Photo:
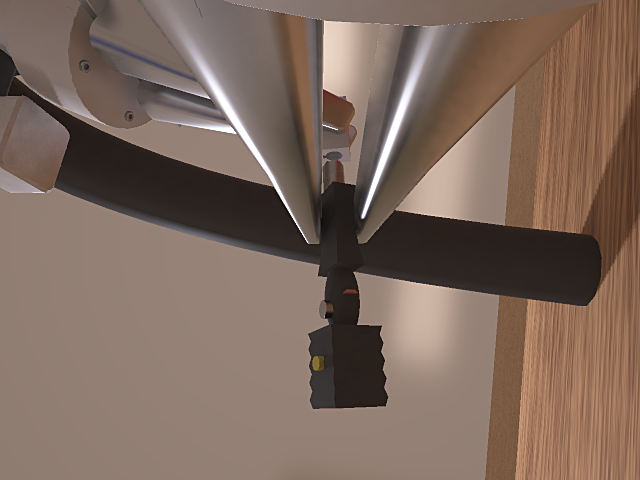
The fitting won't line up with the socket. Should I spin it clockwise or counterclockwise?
Spin it 30° counterclockwise.
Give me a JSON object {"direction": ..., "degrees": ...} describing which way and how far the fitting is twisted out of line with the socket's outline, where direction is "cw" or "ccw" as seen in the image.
{"direction": "cw", "degrees": 30}
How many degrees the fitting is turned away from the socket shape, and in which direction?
30° clockwise
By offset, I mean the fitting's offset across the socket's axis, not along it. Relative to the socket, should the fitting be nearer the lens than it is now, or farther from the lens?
Farther
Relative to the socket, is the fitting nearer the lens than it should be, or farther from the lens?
Nearer
